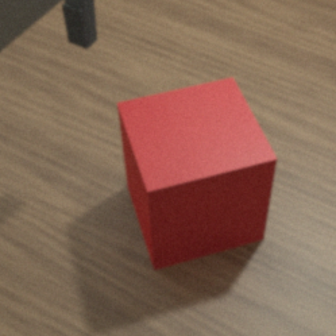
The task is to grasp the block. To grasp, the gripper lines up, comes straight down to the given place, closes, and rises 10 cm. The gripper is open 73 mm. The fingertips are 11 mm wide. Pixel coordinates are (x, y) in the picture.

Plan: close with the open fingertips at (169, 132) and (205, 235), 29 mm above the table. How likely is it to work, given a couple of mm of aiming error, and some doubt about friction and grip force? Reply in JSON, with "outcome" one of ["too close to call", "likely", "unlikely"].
{"outcome": "likely"}
